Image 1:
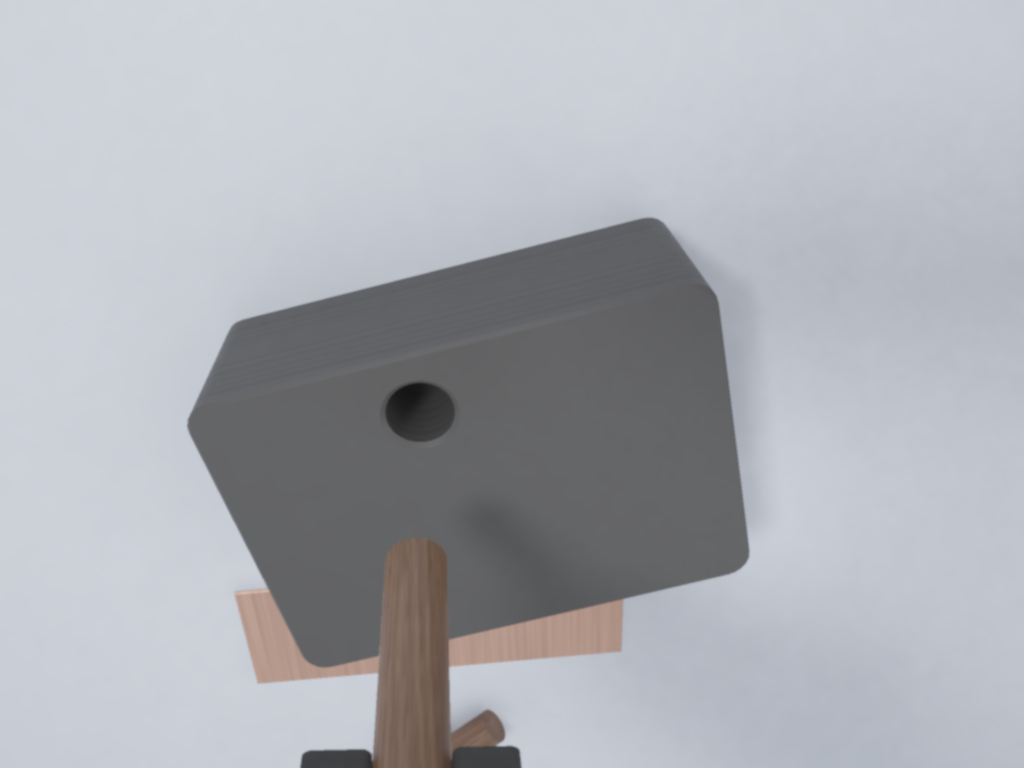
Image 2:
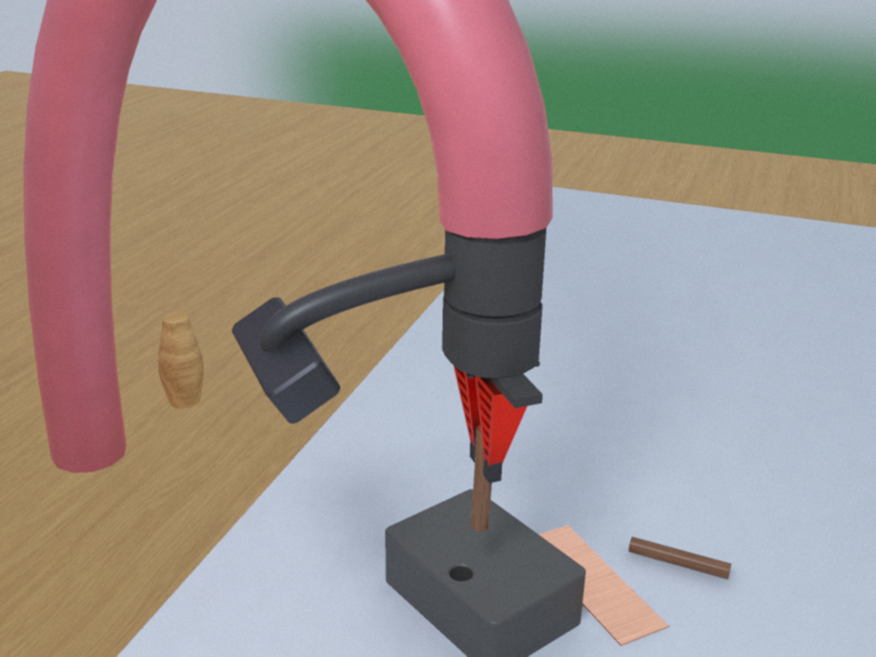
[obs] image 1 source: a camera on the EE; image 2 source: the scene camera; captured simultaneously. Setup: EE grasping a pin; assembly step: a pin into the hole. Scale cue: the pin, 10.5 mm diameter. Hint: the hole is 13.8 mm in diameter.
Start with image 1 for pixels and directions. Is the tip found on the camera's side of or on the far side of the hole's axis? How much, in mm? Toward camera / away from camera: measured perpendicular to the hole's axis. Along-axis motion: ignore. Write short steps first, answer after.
Image 1: tip at x=416, y=561, hole at x=420, y=415
Image 2: tip at x=479, y=525, hole at x=461, y=572
Let g be the gap along the axis, d the offset away from image 1's camera, and s the offset to the right in image 1
s ≈ -0.2 mm
In image 1 it looks 25.0 mm out along the axis: 0.52 g + 0.85 d = 25.0
In image 2 it looks 26.2 mm out along the axis: 0.76 g + 0.26 d + 0.59 s = 26.2
Solving: g = 31.1 mm, d = 10.4 mm
Final answer: Far side, 10.4 mm
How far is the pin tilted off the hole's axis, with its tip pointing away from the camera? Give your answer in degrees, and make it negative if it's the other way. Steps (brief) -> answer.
Tip at x=416, y=561
30 mm back along its center line: x=413, y=705
If it were straight, that would be at x=413, y=702
The difference has a component of 3.7 px away from the camera
At about 4.88 px/mm, that's 3.7 / 4.88 = 0.8 mm
Its tail end leans asin(0.8 / 30) = 2° that way, so its tip points towards the camera
Final answer: -2
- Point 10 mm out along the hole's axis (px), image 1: x=419, y=443
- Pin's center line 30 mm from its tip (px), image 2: x=482, y=482
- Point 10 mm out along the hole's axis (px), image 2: x=461, y=558
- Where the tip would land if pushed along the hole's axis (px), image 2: x=477, y=568
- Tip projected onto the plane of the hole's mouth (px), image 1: x=418, y=459
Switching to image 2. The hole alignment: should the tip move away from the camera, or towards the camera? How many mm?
Towards, 4.1 mm
